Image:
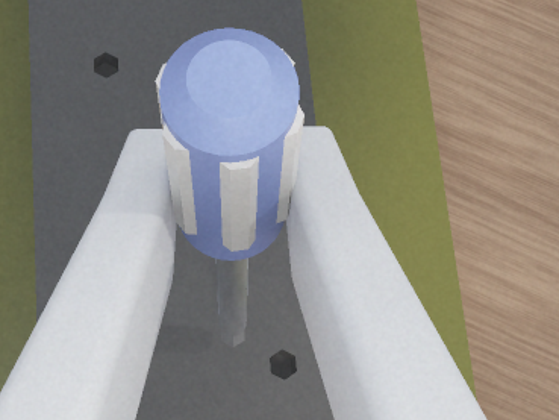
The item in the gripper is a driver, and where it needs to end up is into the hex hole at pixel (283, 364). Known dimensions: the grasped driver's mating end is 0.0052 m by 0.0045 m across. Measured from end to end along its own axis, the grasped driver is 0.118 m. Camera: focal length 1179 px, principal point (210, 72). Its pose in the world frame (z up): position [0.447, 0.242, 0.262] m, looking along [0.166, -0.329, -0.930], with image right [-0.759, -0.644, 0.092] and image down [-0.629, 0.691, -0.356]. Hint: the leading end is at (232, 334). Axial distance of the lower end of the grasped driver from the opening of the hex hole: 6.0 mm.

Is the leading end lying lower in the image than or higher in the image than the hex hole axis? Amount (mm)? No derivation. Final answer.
Higher, 4.9 mm

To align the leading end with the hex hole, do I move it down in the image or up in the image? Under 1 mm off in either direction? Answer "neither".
Down

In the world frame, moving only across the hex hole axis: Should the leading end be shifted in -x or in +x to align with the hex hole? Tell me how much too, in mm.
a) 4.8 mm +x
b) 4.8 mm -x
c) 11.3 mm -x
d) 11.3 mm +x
c

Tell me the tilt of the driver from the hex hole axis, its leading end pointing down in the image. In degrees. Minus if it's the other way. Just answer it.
+4

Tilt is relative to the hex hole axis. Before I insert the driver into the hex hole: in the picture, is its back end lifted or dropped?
Lifted

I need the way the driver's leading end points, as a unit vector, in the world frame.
[-0.14, -0.01, -0.99]

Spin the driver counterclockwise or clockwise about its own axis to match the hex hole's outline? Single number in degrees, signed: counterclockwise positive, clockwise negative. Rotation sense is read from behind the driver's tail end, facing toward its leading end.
+4

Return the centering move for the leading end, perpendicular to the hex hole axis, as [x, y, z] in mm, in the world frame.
[-11.3, -3.2, 0.0]

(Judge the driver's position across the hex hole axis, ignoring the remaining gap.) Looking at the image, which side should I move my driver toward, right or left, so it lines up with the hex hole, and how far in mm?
Right, 10.7 mm

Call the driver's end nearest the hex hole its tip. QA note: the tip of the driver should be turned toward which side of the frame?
Left

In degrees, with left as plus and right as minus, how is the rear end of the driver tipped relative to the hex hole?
+6°

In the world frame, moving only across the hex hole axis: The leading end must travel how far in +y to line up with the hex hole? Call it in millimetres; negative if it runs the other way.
-3.2

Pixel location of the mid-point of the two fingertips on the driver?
(230, 177)

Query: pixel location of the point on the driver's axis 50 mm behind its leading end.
(231, 261)

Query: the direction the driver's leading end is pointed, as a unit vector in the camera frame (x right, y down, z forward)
[0.02, 0.43, 0.90]

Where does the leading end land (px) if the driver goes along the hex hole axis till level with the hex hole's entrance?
(229, 339)

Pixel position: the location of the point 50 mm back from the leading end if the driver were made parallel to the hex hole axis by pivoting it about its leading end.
(268, 286)

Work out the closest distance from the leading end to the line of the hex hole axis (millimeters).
11.8 mm
